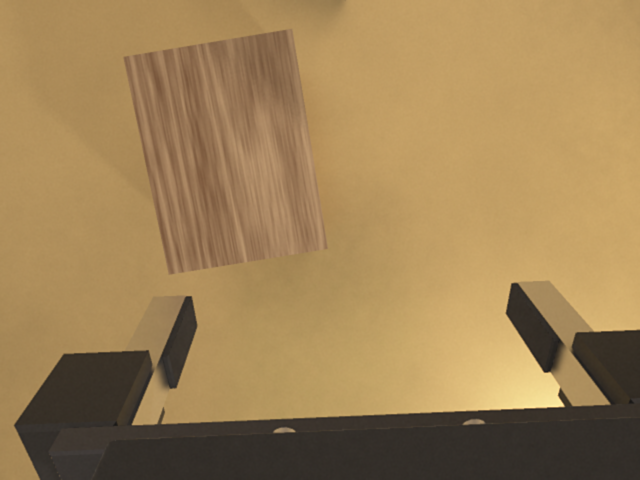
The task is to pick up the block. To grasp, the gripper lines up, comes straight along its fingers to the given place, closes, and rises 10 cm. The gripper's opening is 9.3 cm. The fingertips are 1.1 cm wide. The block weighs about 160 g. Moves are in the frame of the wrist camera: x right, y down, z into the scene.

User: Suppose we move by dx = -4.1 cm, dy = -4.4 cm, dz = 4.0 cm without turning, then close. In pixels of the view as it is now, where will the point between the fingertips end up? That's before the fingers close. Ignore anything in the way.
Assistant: (238, 174)

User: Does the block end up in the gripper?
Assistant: Yes.

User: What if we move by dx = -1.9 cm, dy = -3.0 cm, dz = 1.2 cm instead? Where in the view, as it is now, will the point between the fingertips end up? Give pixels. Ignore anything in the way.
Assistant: (291, 204)

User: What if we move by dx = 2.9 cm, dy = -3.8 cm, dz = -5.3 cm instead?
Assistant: (532, 134)

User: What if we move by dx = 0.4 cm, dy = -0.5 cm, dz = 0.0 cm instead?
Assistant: (364, 288)
